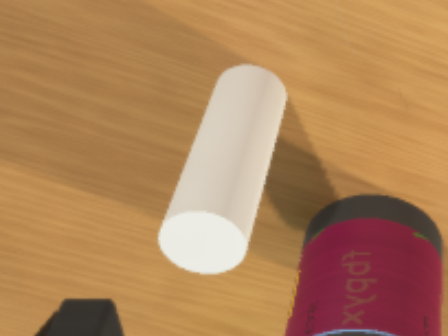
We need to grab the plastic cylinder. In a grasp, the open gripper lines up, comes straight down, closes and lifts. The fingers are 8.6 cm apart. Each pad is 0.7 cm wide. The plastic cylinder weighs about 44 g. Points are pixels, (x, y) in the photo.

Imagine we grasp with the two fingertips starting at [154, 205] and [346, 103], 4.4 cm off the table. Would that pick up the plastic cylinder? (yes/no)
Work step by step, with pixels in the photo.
Way in: clear.
The fingers overlap it by 3.8 cm from their tips.
Width at the pads: 2.8 cm
Once gripped, the pads press on it head-on.
Weight: about 44 g
Center of mass: [229, 160], 0.0 cm horizontally from the middle of where it's gripped
The pads can hold that.
Answer: yes
